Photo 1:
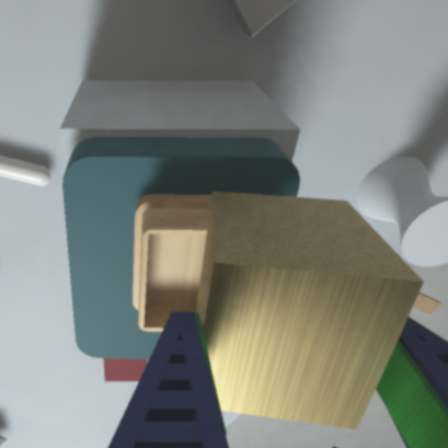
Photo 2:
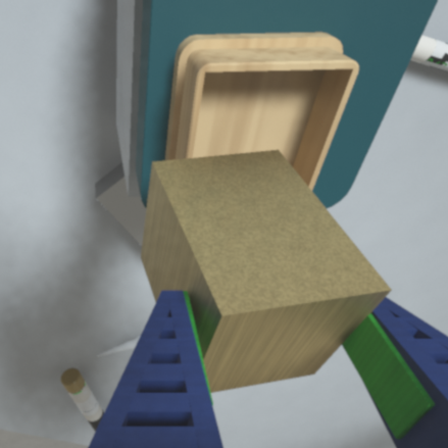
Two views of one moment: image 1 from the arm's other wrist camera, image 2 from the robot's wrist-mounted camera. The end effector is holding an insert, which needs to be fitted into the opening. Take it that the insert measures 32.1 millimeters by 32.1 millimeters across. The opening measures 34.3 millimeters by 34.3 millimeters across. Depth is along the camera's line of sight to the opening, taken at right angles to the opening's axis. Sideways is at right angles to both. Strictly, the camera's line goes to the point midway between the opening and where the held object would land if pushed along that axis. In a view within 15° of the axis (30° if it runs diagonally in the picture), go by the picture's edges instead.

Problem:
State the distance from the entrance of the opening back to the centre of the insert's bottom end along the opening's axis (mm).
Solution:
6.4 mm
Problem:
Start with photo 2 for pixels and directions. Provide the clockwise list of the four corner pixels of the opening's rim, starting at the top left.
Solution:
(205, 72), (353, 68), (303, 202), (185, 205)
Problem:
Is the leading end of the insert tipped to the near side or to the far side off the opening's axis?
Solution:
Near side
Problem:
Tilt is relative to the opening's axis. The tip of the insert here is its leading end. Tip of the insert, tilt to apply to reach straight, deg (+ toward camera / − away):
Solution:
-11°
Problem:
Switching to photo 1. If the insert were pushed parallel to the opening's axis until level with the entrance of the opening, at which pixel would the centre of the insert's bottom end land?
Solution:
(259, 244)
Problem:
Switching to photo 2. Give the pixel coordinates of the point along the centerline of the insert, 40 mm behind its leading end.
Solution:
(265, 328)
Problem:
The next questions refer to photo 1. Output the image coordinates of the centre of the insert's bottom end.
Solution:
(264, 256)
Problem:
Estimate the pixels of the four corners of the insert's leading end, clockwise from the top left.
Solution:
(212, 191), (346, 200), (311, 314), (196, 301)
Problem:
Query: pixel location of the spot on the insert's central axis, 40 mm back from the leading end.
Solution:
(286, 336)
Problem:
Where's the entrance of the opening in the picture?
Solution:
(202, 285)
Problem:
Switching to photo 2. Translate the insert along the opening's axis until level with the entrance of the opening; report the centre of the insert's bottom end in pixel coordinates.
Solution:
(197, 196)
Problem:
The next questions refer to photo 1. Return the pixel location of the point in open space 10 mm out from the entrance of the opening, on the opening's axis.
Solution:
(206, 305)
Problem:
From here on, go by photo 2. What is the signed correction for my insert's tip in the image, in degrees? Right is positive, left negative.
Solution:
2°
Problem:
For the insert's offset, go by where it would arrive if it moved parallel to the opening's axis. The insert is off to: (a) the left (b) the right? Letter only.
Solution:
a
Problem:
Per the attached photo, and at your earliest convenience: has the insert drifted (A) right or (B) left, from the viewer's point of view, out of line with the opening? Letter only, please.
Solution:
B
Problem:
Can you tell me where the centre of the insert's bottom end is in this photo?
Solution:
(202, 208)
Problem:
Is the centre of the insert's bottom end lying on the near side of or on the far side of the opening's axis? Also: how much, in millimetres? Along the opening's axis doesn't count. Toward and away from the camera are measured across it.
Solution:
Far side, 3.5 mm
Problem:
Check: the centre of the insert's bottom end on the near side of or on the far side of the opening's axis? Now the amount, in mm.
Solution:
Far side, 3.5 mm
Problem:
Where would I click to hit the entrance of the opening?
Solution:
(260, 144)
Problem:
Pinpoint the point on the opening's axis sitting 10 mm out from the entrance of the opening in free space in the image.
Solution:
(273, 162)
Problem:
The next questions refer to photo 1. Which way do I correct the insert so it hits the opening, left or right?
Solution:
left
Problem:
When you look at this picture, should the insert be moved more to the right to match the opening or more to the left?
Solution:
left
